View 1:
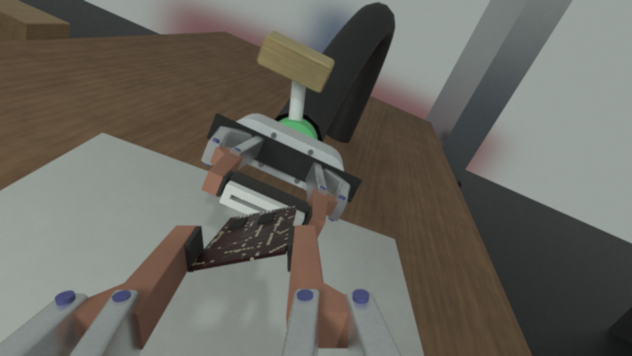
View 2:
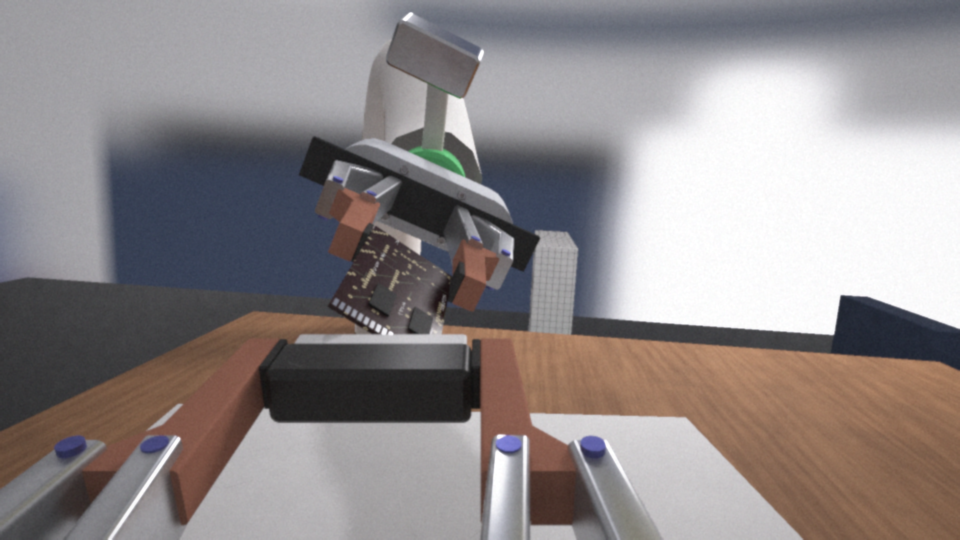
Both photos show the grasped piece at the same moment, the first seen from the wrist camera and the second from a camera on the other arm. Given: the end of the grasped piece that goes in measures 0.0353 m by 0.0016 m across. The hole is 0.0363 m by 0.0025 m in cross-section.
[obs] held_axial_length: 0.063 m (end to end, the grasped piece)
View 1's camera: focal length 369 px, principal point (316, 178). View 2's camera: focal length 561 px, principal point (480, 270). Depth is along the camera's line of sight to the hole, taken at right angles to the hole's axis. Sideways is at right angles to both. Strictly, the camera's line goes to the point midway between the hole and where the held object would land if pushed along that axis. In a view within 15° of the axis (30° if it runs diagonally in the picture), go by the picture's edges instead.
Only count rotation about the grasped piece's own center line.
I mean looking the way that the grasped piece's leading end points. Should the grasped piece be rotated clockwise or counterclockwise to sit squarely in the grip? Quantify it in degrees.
clockwise, 11 deg
